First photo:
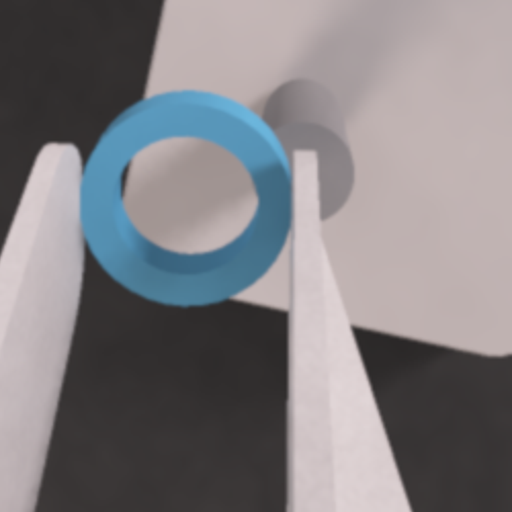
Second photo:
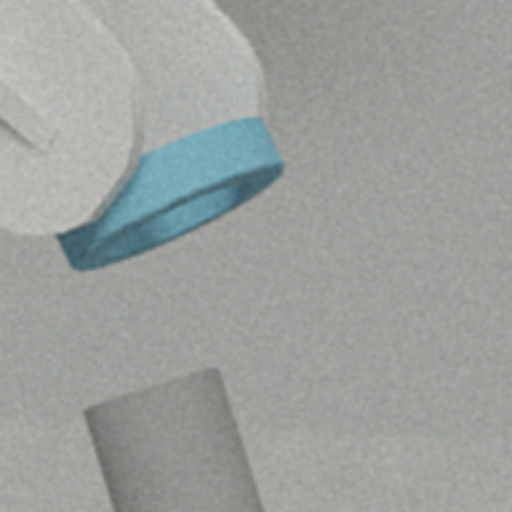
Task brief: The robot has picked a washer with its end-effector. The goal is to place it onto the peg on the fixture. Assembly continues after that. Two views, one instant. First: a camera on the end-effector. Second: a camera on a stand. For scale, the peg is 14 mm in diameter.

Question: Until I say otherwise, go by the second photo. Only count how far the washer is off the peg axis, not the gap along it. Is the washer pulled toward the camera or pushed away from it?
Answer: pushed

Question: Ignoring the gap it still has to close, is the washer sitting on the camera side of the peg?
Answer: No

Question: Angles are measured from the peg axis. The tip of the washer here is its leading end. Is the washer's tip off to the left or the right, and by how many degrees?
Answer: The right, 8°

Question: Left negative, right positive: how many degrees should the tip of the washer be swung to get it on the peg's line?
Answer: -8°

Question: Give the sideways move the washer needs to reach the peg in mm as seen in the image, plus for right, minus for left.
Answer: -8 mm

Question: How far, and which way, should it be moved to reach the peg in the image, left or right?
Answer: 8 mm left

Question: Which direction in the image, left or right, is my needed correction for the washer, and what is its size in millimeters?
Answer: Left, 8 mm

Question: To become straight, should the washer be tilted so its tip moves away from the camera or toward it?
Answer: It should be tilted so its tip moves away from the camera.
